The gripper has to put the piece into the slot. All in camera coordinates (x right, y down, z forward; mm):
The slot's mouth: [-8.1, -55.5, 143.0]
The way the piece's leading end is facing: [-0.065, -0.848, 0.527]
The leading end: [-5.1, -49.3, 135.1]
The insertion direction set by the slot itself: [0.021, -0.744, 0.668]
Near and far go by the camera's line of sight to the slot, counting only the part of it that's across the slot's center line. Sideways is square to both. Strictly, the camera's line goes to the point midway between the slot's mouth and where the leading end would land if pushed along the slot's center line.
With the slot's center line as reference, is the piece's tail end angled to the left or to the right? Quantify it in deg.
right, 6.2°
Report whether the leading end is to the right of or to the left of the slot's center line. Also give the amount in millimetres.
right, 2.9 mm
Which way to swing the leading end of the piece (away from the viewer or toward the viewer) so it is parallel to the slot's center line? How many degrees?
away, 9.4°
